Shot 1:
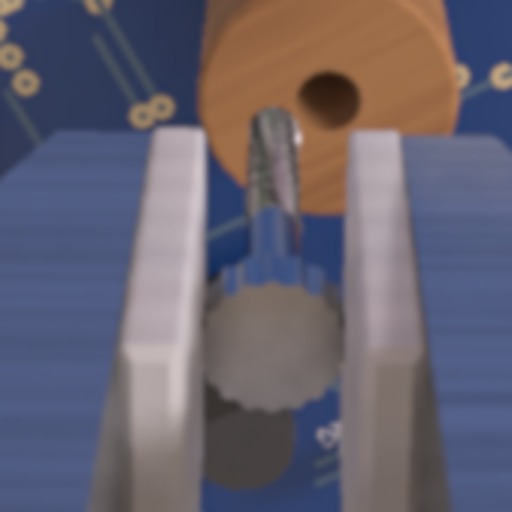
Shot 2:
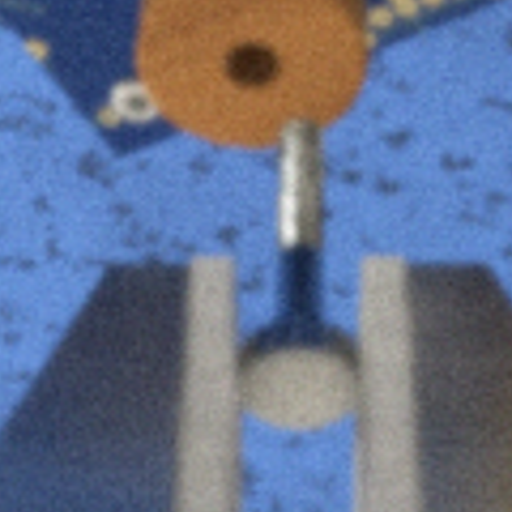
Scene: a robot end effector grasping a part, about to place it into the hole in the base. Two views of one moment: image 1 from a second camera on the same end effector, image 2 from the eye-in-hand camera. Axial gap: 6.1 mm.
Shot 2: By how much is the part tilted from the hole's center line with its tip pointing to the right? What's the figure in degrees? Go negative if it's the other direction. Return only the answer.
0.5
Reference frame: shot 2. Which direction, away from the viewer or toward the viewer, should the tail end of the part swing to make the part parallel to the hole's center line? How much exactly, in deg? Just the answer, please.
away, 1.0 degrees
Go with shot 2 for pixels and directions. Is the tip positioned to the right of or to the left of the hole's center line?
right
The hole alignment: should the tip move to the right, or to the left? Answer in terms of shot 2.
left
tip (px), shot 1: (273, 127)
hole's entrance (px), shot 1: (328, 101)
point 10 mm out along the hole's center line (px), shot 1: (332, 176)
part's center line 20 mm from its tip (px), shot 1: (272, 317)
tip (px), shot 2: (301, 134)
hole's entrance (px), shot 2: (252, 65)
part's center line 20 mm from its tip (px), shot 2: (299, 357)
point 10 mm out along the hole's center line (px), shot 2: (248, 161)
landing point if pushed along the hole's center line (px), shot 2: (301, 77)
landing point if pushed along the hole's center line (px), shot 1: (273, 83)
